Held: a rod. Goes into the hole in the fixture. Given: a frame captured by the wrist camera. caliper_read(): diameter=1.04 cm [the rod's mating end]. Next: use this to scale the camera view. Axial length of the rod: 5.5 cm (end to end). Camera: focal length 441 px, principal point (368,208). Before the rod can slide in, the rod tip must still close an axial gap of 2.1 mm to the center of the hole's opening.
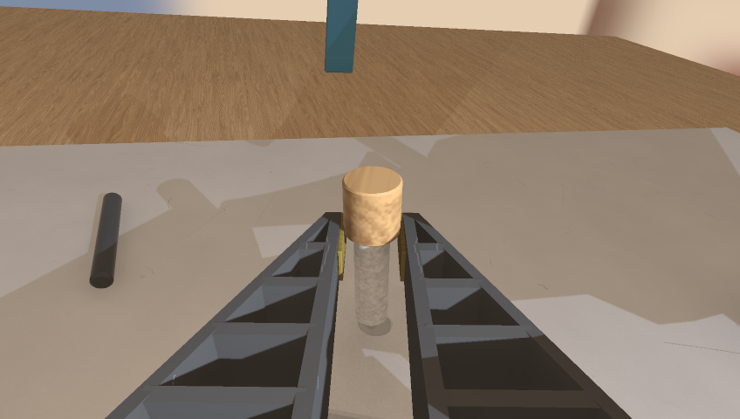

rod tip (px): (371,327)
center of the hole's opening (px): (375,322)
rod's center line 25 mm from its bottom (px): (371,268)
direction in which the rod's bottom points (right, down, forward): [0.00, 0.84, 0.54]
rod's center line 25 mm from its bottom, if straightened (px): (379,268)
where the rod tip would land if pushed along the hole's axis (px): (370,331)
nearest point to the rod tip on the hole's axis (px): (375,318)

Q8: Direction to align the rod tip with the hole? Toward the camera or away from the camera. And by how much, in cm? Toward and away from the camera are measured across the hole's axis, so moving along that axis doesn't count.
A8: 0.4 cm away

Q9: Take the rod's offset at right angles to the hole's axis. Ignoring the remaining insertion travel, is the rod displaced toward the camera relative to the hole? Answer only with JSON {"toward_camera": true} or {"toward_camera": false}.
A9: {"toward_camera": true}

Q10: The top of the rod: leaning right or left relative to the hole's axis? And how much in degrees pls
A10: 5 degrees left

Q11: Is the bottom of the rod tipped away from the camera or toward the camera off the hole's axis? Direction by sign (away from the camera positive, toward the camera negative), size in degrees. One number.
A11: +1
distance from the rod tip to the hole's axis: 0.4 cm
